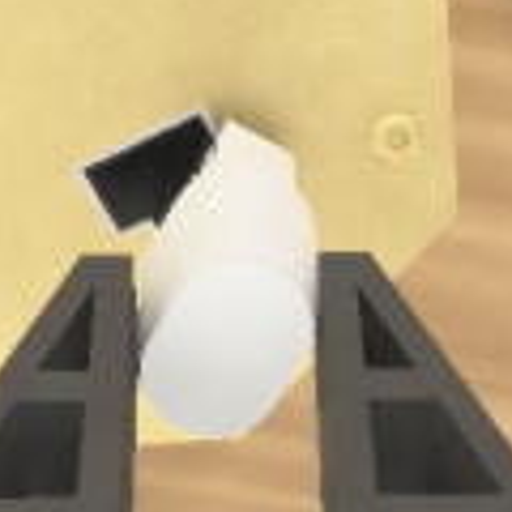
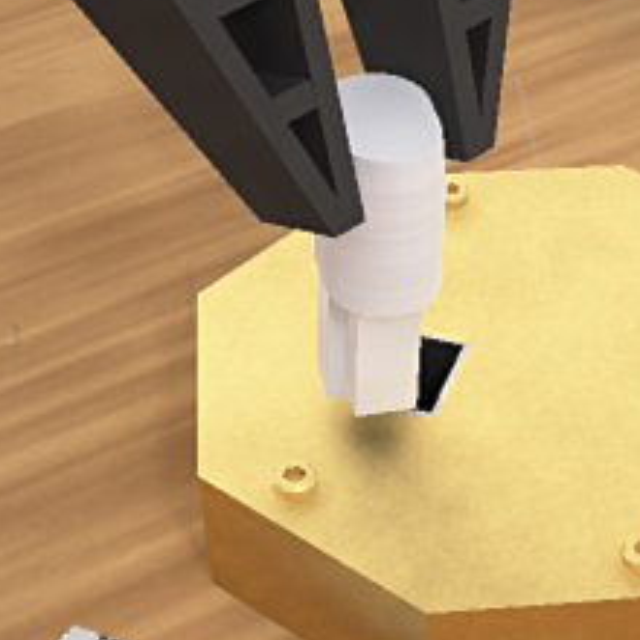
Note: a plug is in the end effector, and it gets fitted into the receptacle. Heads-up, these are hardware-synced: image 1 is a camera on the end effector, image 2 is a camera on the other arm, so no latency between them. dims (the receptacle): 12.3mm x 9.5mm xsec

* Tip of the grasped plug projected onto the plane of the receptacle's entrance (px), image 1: (228,176)
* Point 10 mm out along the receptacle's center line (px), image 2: (415,300)
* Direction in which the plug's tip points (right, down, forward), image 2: [-0.10, 0.70, 0.71]

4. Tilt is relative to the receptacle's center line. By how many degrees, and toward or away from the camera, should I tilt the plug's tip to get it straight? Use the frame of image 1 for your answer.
4 degrees, toward the camera.

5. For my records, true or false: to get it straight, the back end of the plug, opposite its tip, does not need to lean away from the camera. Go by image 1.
False
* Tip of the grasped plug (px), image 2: (372,377)
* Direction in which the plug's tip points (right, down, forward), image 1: [-0.01, -0.26, 0.96]
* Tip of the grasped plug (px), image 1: (228,189)
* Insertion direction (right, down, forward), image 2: [-0.04, 0.74, 0.68]
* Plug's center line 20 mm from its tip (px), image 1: (227,274)
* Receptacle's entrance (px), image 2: (417,372)
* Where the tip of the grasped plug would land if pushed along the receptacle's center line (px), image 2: (373,397)
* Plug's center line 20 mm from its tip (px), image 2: (377,232)
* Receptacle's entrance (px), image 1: (159,173)

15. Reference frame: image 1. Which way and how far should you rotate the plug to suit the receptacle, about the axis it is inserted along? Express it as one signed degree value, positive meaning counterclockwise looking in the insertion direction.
-33°

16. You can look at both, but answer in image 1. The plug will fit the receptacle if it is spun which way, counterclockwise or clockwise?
clockwise
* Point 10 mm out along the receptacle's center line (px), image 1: (155,220)

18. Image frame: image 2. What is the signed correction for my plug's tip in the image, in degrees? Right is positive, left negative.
3°

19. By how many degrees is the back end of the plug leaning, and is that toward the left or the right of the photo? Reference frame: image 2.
3°, toward the right.
